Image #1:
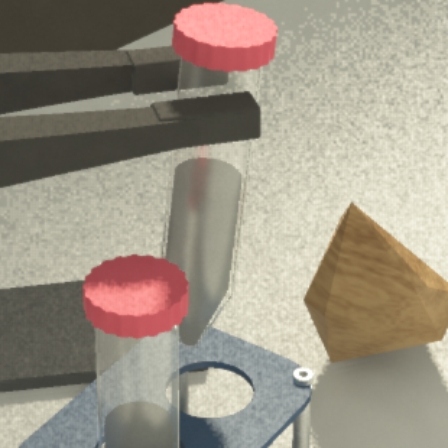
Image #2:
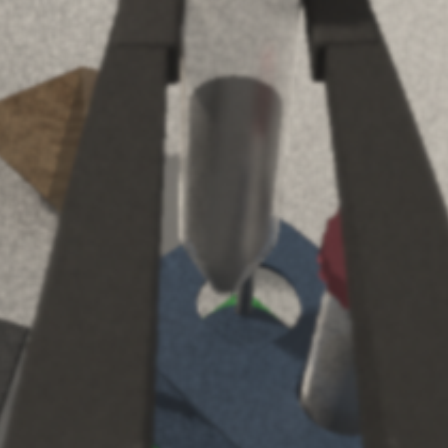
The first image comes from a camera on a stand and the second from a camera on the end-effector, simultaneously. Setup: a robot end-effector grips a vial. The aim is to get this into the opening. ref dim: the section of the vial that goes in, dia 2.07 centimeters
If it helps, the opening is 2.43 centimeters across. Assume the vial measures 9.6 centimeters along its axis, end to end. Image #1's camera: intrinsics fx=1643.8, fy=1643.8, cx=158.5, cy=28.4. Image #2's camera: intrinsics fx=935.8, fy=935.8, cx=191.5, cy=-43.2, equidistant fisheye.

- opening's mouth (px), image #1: (209, 388)
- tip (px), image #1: (189, 342)
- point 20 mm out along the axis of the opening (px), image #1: (209, 329)
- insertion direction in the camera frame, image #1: [0.01, 0.90, 0.44]
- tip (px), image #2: (224, 288)
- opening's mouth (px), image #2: (249, 301)
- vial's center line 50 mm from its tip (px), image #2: (235, 115)
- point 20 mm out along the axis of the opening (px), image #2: (255, 251)
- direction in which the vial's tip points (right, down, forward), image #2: [-0.02, 0.87, 0.49]
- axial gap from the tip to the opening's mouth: 11.5 mm
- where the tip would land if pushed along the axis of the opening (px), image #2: (222, 315)
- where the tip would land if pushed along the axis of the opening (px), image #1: (189, 376)
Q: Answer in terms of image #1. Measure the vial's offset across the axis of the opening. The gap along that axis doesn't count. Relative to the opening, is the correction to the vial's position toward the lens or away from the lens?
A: Toward the lens
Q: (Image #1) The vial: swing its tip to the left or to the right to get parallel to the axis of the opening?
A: right
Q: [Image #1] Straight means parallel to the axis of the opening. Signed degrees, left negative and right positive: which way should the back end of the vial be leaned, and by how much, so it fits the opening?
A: -5.6°
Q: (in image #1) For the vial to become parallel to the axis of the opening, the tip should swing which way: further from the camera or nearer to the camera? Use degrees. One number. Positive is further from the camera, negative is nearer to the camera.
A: 1.4
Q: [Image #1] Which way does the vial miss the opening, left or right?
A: left
